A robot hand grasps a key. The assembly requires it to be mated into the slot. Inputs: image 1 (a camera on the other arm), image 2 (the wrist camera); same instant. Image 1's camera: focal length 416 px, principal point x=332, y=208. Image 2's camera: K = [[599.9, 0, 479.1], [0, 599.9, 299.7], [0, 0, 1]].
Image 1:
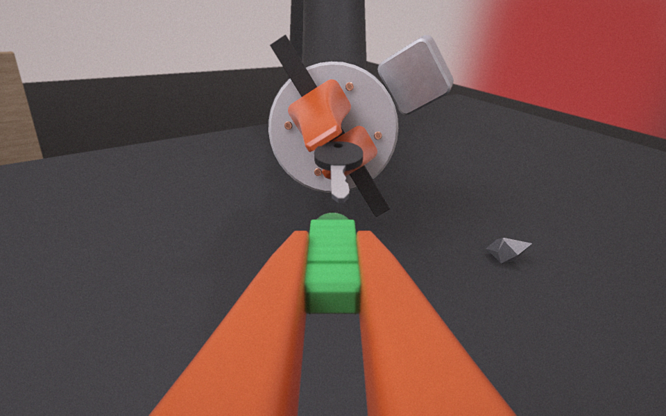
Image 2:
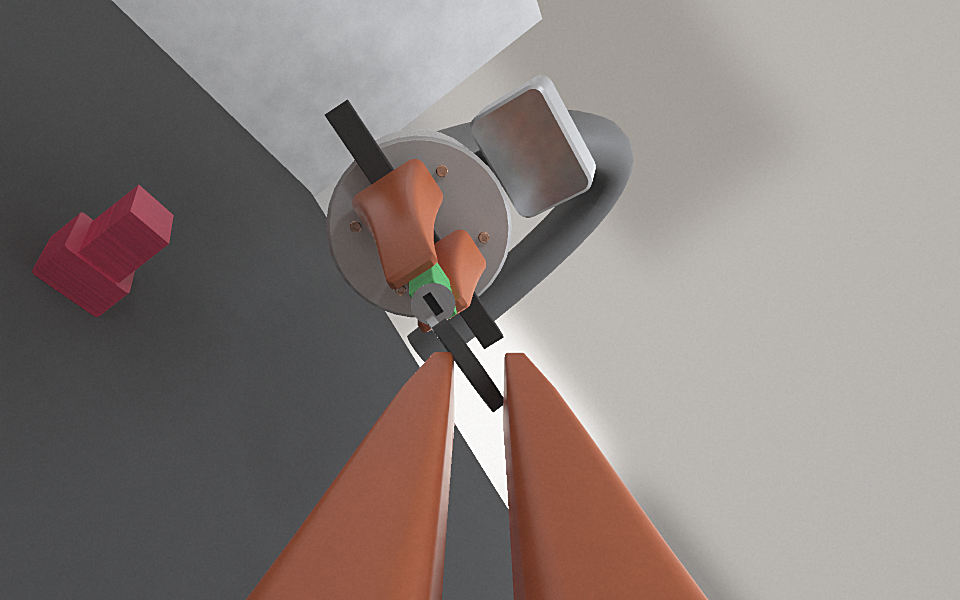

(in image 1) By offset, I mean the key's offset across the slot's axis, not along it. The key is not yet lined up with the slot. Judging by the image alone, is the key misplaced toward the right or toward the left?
Toward the right
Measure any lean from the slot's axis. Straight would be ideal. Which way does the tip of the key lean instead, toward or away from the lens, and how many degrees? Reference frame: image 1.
Away from the lens, 12°
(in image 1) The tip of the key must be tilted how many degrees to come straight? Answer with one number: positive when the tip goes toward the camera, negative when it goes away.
+12°
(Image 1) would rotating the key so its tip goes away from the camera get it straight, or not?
no
